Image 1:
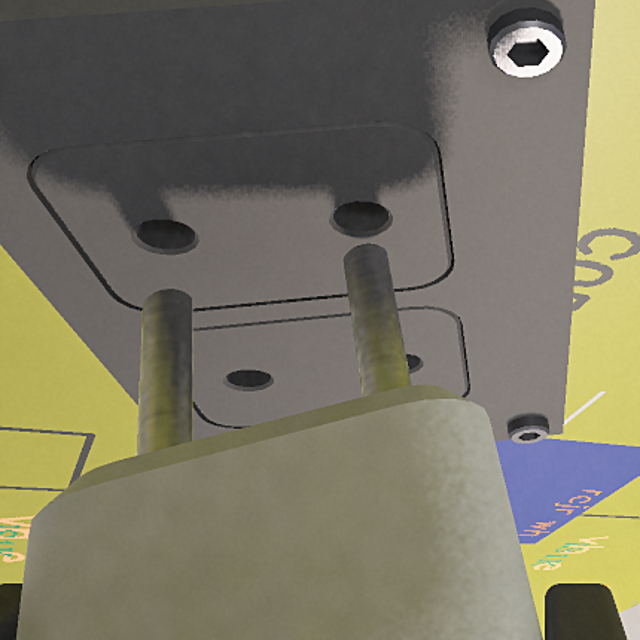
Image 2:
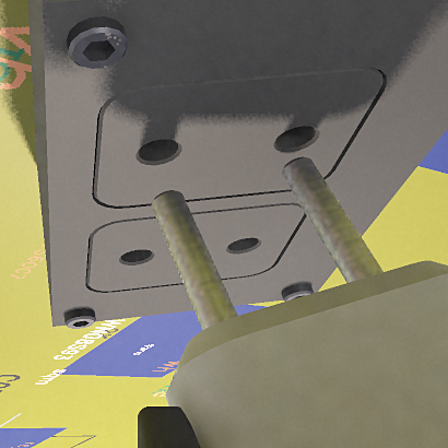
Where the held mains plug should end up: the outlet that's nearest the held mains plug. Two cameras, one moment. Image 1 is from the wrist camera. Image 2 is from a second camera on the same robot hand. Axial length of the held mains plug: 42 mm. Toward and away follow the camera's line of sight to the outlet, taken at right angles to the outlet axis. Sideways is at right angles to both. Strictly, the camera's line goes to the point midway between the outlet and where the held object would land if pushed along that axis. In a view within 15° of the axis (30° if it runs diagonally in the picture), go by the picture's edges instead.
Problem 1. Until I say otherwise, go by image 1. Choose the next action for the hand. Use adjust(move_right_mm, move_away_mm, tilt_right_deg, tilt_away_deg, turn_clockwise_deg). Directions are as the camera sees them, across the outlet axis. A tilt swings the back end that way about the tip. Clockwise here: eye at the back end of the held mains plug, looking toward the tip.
adjust(-0.9, -2.9, -9, 3, 0)
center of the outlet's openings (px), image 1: (264, 228)
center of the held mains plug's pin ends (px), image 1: (268, 275)
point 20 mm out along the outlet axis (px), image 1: (239, 431)
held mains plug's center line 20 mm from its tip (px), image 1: (283, 479)
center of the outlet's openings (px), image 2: (228, 145)
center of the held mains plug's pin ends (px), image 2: (231, 180)
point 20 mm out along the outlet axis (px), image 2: (280, 294)
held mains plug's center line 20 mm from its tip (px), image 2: (310, 330)
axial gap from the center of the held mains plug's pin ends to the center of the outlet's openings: 3.5 mm
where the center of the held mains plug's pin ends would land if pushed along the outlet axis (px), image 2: (224, 158)
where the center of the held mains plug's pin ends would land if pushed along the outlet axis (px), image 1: (271, 245)
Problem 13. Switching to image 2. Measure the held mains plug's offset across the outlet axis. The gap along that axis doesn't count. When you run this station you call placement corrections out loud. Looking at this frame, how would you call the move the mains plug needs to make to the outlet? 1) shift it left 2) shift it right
2
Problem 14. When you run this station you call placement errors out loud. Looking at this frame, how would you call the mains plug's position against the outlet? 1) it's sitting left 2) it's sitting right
1
